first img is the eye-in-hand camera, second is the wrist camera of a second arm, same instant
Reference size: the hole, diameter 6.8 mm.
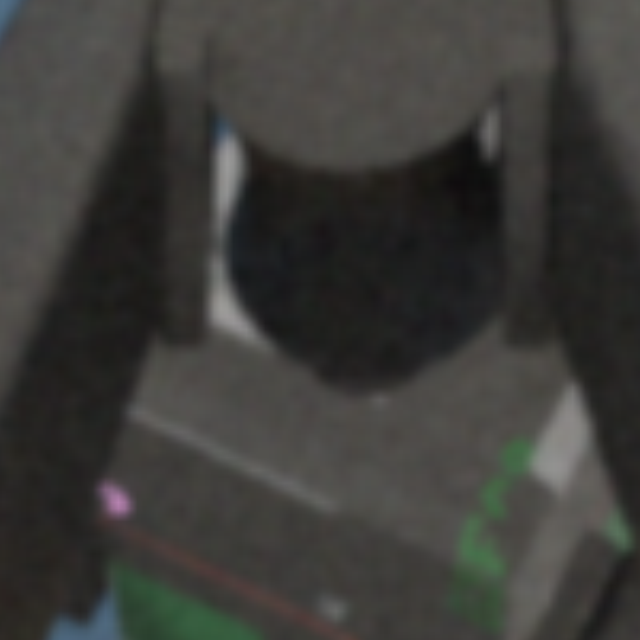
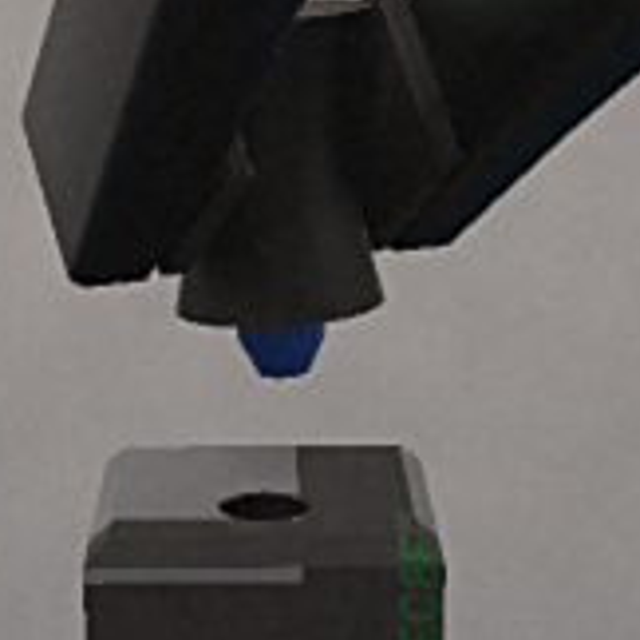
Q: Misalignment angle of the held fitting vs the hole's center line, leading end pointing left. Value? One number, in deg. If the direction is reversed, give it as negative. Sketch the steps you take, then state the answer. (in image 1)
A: Leading end at (374, 289)
20 mm back along its center line: (357, 93)
If it were straight, that would be at (376, 104)
The difference has a component of 18.7 px left
At about 20.66 px/mm, that's 18.7 / 20.66 = 0.9 mm
Its rear end leans asin(0.9 / 20) = 3° that way, so its leading end points right
=> -3

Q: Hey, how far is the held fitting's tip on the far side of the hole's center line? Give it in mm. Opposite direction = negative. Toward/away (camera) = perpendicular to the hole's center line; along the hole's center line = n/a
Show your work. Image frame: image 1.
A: Image 1: leading end at (374, 289), hole at (365, 338)
Image 2: leading end at (284, 372), hole at (264, 506)
Let g be the gap along the axis, d the offset away from image 1's camera, and s the offset to the right in image 1
s ≈ 0.5 mm
In image 1 it looks 2.5 mm out along the axis: 0.43 g + 0.9 d = 2.5
In image 2 it looks 9.9 mm out along the axis: 0.95 g + 0.28 d + 0.14 s = 9.9
Solving: g = 11.1 mm, d = -2.5 mm
=> -2.5
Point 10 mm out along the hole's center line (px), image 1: (365, 256)
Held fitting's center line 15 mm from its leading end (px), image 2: (271, 169)
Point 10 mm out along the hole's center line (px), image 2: (263, 379)
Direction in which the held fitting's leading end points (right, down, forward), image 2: [0.06, 0.95, 0.30]
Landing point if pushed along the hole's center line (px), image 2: (284, 513)
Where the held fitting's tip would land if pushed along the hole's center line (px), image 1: (373, 379)

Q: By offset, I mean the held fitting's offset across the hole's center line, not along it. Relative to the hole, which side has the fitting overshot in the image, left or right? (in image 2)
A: Right

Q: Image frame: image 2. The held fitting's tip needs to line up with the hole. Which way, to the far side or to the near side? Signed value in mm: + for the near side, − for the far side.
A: -2.0

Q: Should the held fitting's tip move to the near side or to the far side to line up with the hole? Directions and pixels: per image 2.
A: Far side
